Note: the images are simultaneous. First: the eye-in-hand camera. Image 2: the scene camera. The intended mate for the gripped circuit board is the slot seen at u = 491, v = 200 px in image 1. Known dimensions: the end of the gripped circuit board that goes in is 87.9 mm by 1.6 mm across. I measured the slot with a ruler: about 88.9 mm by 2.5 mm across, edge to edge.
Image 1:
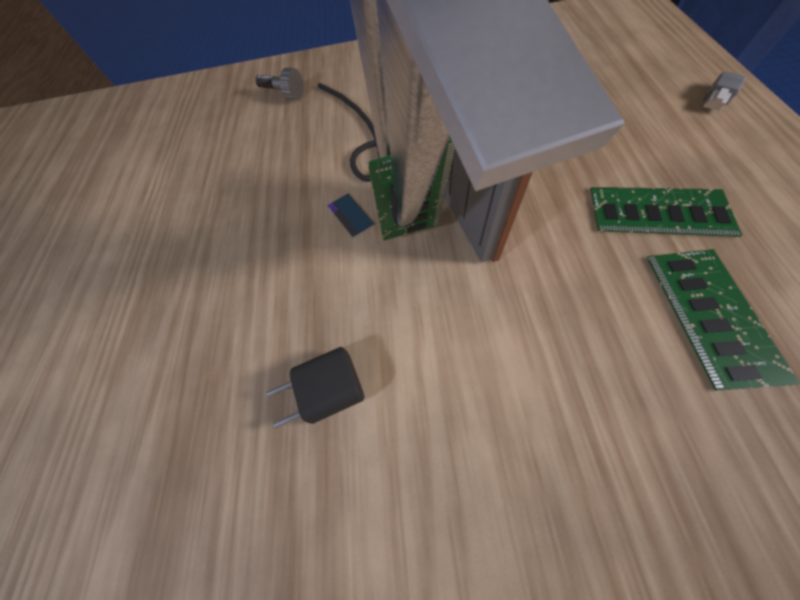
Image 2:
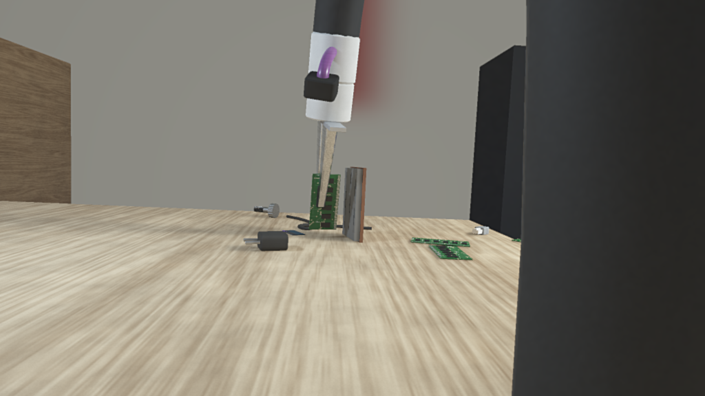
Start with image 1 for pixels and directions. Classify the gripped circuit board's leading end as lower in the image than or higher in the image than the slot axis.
Higher
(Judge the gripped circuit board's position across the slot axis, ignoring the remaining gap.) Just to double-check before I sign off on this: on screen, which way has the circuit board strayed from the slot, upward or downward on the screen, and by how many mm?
Upward, 12.9 mm
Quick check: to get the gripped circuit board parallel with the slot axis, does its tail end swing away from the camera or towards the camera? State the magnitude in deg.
Towards, 2.9°
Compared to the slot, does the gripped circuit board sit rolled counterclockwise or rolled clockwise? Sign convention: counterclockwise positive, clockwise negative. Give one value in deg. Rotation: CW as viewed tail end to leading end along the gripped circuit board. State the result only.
-14.0
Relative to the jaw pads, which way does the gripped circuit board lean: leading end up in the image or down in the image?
Down
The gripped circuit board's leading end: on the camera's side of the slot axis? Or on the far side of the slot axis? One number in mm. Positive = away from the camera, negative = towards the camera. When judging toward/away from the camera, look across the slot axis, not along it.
12.8
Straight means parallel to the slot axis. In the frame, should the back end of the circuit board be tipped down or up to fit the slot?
down
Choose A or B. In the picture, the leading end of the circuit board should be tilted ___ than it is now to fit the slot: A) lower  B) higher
B
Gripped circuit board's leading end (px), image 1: (445, 191)
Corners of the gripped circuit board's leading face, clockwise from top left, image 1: (455, 139), (456, 142), (438, 224), (437, 222)
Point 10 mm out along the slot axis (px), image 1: (474, 205)
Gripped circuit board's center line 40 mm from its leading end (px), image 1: (380, 209)
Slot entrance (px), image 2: (354, 203)
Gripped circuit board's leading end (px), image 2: (338, 202)
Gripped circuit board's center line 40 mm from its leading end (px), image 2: (311, 202)
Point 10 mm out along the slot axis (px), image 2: (348, 202)
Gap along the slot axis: 20.0 mm
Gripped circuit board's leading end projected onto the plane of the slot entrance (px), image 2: (351, 202)
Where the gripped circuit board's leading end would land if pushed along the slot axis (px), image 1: (476, 180)
